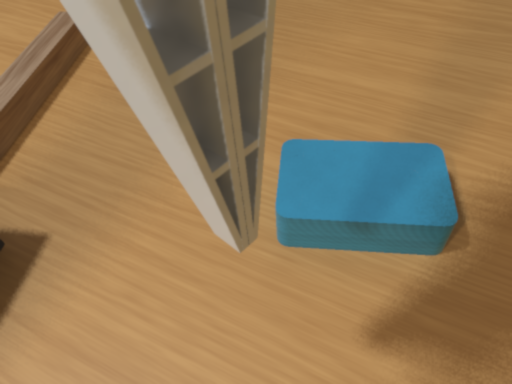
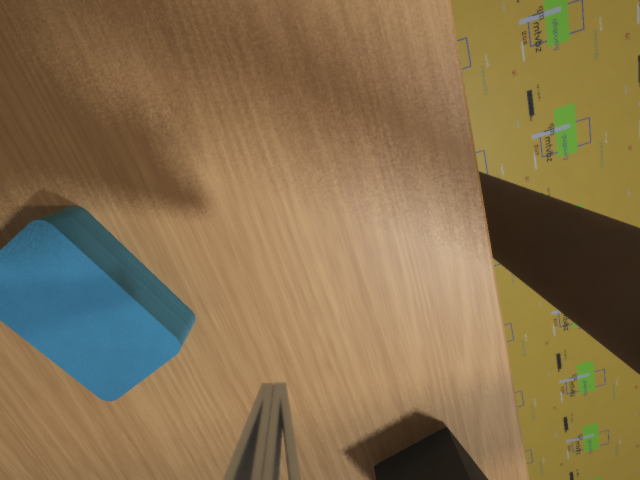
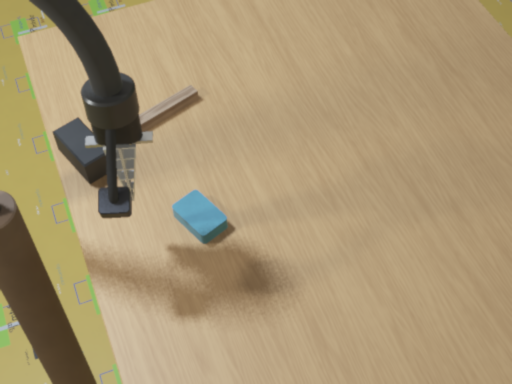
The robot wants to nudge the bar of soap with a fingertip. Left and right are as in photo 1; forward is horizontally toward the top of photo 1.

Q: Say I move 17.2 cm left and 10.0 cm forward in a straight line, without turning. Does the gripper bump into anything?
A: No
